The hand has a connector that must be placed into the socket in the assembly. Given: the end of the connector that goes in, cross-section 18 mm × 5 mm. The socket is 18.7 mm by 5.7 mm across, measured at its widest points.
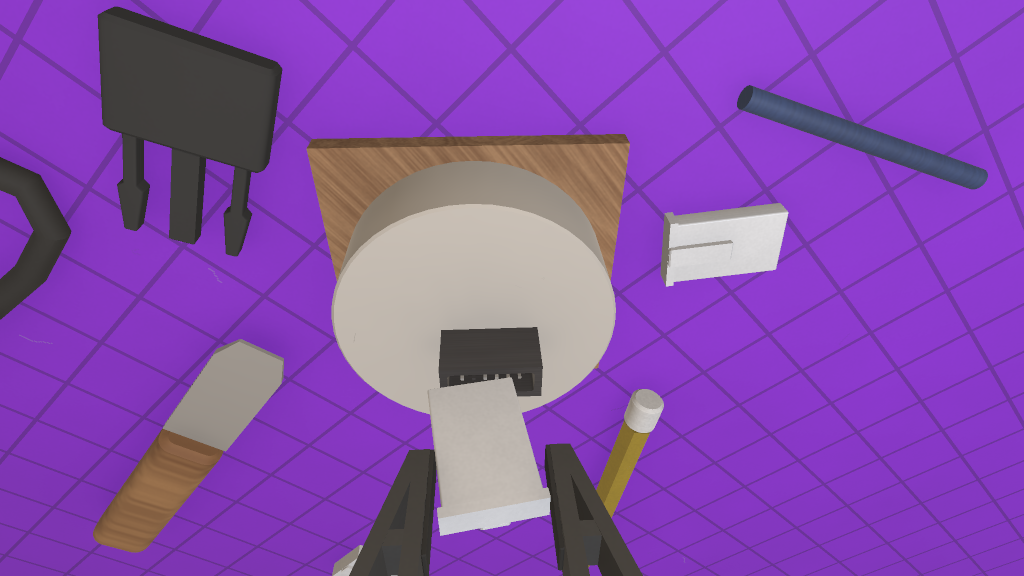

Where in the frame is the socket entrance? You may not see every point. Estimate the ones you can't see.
[491, 383]
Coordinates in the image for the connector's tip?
[470, 390]
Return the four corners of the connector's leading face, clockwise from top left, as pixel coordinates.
[427, 388], [511, 376], [511, 391], [429, 404]
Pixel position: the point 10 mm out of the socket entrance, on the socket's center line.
[492, 420]
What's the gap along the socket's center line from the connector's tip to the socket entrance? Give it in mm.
2 mm
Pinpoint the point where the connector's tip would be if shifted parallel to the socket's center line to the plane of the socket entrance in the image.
[470, 384]
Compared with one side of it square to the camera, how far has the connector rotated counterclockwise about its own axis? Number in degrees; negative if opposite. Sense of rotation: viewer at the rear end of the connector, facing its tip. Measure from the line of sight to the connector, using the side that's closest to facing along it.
-5
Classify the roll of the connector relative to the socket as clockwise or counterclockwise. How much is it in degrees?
0°
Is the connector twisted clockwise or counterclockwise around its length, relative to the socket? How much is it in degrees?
0°
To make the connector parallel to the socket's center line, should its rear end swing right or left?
left
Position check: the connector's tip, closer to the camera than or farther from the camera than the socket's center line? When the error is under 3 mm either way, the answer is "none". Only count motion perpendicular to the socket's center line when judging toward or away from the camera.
none
